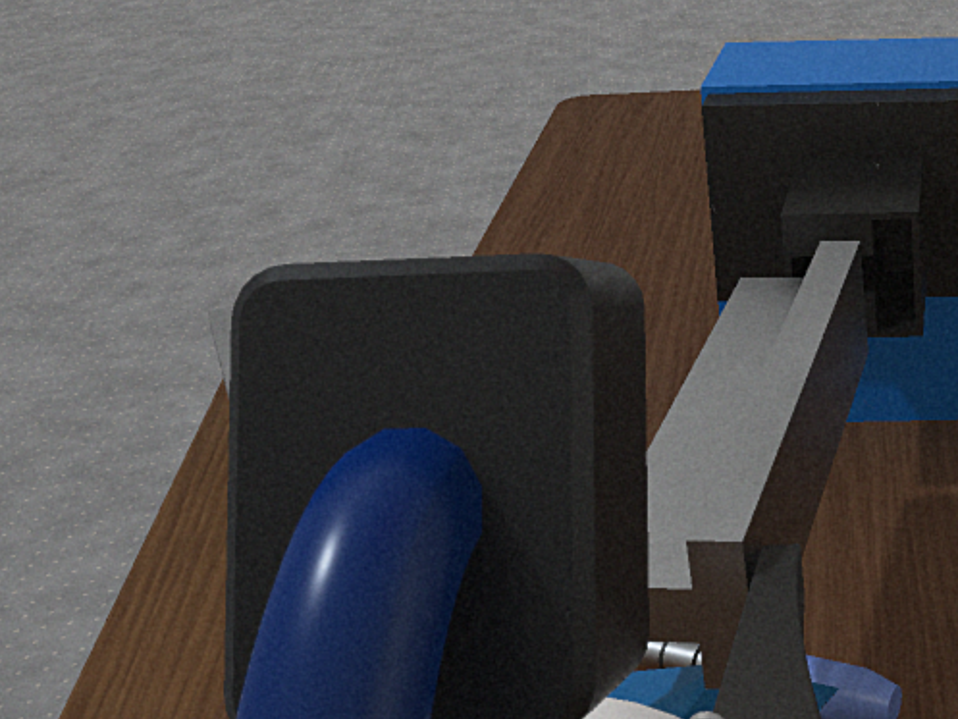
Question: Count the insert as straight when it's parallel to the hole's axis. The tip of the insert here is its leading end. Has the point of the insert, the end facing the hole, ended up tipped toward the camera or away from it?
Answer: Toward the camera
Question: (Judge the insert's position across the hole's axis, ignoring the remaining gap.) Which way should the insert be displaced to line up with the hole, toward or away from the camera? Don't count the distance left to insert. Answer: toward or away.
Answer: toward
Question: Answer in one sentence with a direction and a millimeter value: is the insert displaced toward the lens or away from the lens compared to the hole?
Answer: It is displaced 2.9 mm away from the lens.
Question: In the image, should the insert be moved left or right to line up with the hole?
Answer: Right
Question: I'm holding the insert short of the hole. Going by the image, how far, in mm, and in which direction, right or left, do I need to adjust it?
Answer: 9.9 mm, right
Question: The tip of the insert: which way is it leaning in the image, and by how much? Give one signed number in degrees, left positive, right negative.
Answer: -4.9°
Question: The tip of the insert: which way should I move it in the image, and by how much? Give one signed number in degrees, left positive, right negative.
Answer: 4.9°
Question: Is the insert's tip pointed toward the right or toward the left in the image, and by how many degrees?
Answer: Toward the right, 4.9°
